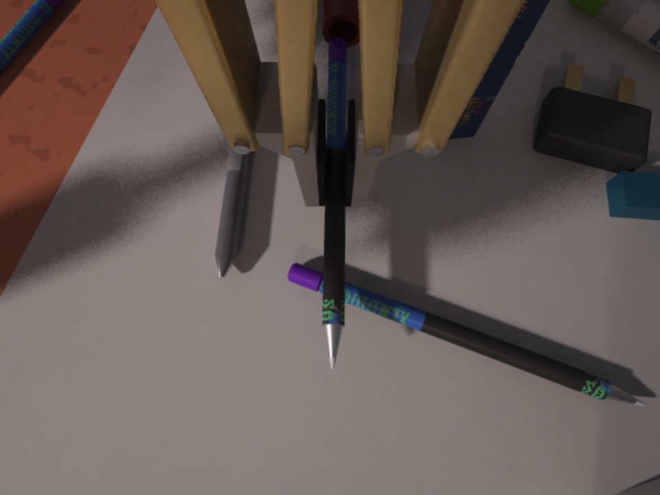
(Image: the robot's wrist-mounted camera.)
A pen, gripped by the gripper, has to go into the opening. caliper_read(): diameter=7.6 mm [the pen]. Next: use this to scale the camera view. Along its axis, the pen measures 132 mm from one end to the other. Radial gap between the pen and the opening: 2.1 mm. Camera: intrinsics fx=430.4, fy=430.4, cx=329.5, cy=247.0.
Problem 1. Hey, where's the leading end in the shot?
[337, 42]
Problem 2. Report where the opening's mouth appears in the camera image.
[343, 32]
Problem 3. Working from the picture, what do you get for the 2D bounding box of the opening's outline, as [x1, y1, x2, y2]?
[328, 21, 357, 43]
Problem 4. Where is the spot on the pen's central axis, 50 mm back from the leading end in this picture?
[336, 146]
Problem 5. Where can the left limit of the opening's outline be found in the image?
[328, 32]
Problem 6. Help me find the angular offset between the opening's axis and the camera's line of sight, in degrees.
45°
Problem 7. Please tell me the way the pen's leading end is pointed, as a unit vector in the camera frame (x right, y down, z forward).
[0.02, -0.95, 0.31]
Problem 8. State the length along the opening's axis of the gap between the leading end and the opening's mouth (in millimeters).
0.2 mm
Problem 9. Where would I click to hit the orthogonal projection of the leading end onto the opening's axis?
[343, 33]
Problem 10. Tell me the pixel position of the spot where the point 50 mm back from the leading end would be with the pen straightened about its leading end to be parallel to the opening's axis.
[336, 146]
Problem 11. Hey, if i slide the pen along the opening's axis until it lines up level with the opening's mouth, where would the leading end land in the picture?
[337, 42]
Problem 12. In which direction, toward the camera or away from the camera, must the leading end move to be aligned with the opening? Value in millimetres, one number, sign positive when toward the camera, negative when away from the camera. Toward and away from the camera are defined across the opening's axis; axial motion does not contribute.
5.0
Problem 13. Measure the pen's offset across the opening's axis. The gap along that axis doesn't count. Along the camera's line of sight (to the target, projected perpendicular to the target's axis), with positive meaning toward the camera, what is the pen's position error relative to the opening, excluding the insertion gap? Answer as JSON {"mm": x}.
{"mm": -5.0}
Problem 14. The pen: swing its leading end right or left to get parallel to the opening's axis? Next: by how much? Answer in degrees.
0°
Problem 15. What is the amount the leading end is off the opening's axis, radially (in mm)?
5.5 mm
